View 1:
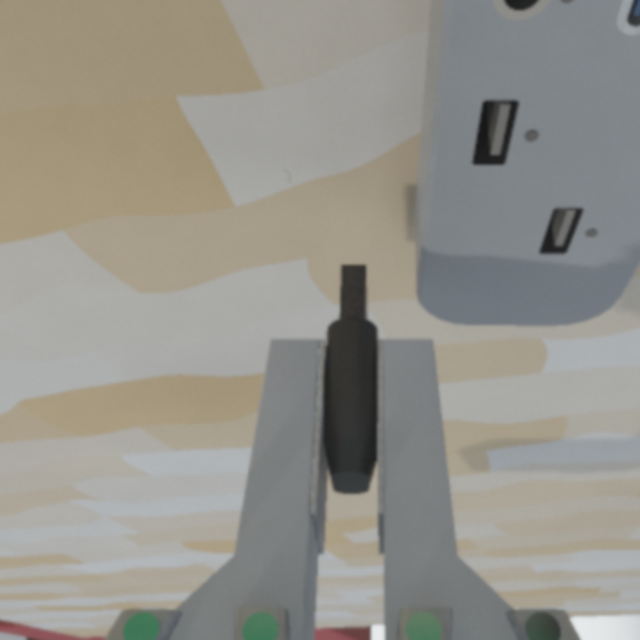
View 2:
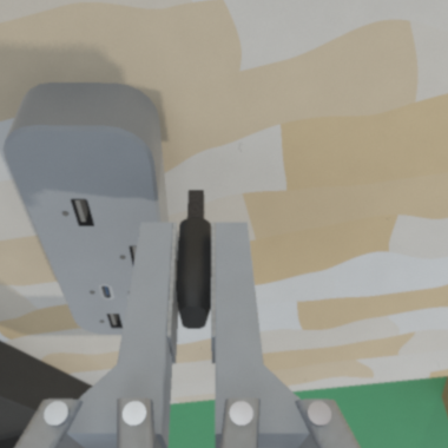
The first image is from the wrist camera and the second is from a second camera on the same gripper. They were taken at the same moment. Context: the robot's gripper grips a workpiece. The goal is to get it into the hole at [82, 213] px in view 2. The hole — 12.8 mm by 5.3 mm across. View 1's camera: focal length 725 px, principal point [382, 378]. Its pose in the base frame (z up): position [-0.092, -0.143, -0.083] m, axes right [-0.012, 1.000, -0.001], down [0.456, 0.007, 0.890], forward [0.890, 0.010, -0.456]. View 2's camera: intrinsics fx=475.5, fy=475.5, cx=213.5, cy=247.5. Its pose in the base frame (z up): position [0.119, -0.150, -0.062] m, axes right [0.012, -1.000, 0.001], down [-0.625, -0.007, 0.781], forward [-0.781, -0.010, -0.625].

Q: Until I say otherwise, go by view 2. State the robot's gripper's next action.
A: Shift the workpiece 33.4 mm to the left and 16.4 mm further from the camera. Then push it straight in.
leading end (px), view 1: [354, 282]
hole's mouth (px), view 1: [560, 232]
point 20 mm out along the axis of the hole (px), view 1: [573, 330]
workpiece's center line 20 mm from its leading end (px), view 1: [352, 380]
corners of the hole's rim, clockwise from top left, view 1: [553, 207], [584, 207], [566, 254], [537, 254]
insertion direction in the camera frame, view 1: [0.00, -0.89, 0.46]
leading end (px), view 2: [196, 204]
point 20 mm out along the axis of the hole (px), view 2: [70, 264]
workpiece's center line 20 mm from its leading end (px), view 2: [195, 258]
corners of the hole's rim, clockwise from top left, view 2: [69, 198], [87, 198], [94, 226], [78, 226]
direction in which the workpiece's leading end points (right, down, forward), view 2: [0.00, -0.78, 0.62]
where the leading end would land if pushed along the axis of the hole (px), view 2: [197, 192]
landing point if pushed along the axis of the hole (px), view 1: [355, 262]
